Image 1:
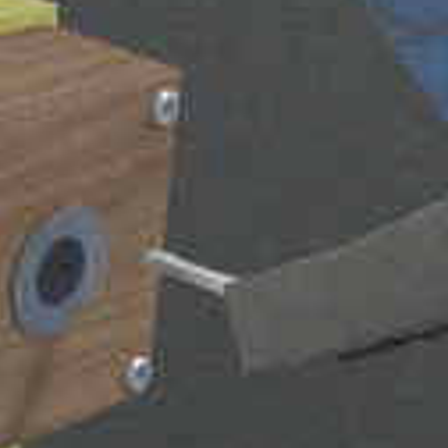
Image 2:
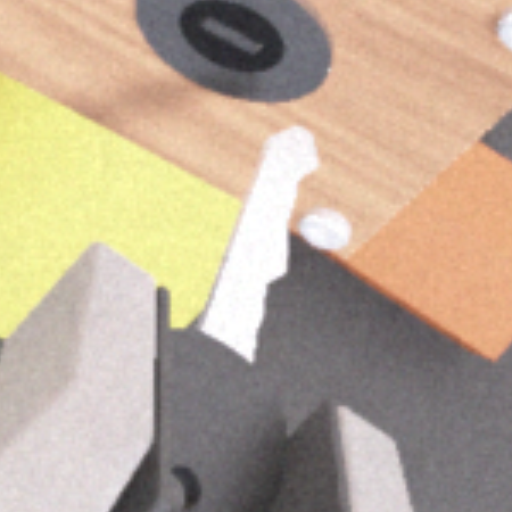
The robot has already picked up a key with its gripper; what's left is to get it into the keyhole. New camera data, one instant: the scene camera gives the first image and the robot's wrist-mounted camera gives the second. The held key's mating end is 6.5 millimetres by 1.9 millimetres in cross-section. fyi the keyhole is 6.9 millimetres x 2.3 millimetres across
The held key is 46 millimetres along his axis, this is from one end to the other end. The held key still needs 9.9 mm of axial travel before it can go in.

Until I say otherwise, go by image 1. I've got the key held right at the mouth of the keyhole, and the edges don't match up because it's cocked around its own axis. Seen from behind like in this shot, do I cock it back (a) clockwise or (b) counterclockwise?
b

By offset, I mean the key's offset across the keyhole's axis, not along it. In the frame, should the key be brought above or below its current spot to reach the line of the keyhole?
Below

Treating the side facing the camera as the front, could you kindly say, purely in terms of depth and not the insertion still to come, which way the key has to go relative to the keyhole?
Toward the front

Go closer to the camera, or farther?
Closer.

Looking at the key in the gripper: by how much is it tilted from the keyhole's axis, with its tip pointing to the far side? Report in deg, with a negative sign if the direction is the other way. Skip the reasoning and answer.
0
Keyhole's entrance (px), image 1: (60, 271)
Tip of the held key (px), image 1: (147, 255)
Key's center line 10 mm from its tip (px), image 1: (194, 273)
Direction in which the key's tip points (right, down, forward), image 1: [-0.88, -0.32, 0.36]
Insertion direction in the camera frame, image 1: [-0.88, -0.33, 0.35]
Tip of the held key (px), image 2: (300, 133)
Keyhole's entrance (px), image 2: (231, 35)
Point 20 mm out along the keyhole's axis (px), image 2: (174, 177)
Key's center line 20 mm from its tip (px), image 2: (246, 288)
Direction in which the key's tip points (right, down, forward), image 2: [0.36, -0.66, 0.66]
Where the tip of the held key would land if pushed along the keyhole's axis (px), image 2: (325, 63)
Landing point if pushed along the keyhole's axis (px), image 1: (102, 237)
